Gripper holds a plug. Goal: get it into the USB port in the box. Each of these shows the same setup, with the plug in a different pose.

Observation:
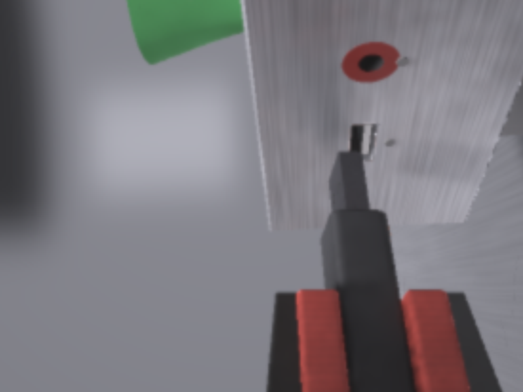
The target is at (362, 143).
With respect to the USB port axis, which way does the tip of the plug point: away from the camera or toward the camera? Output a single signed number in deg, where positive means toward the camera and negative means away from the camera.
5.0
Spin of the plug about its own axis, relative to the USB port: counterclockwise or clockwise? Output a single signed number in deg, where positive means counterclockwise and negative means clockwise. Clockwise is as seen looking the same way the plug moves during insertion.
-7.2
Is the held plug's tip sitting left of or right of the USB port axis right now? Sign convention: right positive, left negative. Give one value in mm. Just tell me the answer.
-4.1
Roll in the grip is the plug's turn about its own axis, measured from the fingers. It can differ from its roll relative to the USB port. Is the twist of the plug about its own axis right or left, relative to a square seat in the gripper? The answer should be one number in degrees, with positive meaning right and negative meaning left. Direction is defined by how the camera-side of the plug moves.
2.0
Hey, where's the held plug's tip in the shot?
(344, 166)
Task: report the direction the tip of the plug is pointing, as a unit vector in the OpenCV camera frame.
[-0.01, -0.80, 0.60]
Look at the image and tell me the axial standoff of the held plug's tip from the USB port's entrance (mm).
4.8 mm

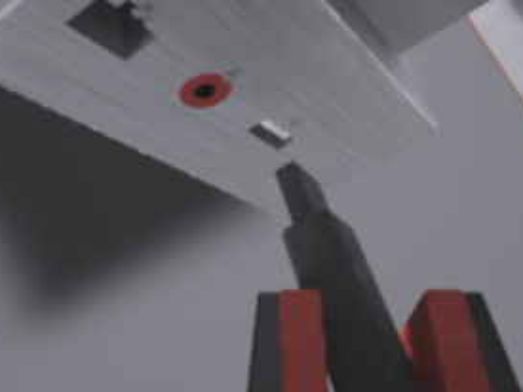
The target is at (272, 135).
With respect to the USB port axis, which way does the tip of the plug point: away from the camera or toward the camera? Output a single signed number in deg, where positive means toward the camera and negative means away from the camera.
-3.0
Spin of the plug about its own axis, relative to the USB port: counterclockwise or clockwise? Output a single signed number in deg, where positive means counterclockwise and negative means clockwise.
-5.0
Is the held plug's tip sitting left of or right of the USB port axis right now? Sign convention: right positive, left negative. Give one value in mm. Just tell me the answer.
2.2
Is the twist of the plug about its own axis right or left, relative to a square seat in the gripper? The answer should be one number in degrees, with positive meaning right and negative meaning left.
-31.2
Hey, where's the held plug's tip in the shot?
(297, 176)
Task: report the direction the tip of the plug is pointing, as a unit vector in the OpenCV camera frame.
[-0.26, -0.72, 0.65]
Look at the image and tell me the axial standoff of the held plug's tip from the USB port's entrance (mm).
11.4 mm

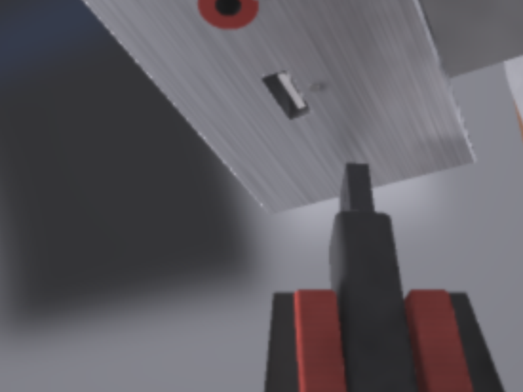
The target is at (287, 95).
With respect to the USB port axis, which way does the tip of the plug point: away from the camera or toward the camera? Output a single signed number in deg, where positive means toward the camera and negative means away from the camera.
-4.4
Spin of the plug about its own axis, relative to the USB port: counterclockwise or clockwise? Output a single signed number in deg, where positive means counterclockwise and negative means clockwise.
-27.4
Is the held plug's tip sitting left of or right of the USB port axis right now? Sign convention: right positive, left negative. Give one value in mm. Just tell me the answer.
11.0
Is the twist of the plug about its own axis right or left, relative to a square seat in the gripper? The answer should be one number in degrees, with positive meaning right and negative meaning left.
0.2
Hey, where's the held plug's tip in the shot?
(353, 182)
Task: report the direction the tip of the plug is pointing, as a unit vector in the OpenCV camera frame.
[0.06, -0.66, 0.75]
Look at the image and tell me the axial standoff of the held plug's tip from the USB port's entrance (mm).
4.9 mm
